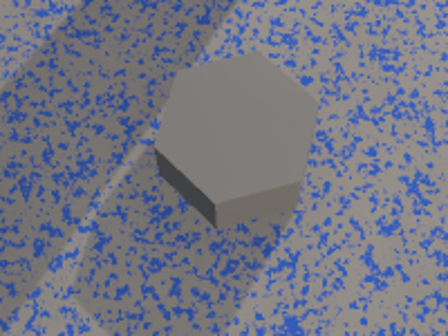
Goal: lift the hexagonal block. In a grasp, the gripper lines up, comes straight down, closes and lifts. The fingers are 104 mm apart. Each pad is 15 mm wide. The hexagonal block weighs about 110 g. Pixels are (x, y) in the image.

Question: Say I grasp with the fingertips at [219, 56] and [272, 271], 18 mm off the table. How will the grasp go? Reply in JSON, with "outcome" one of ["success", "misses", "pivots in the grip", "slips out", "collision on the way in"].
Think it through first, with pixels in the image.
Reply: Way in: clear.
The fingers overlap it by 15 mm from their tips.
Width at the pads: 64 mm
Once gripped, the pads press on it head-on.
Weight: about 110 g
Center of mass: [237, 139], 1 mm horizontally from the middle of where it's gripped
The pads can hold that.
Answer: {"outcome": "success"}
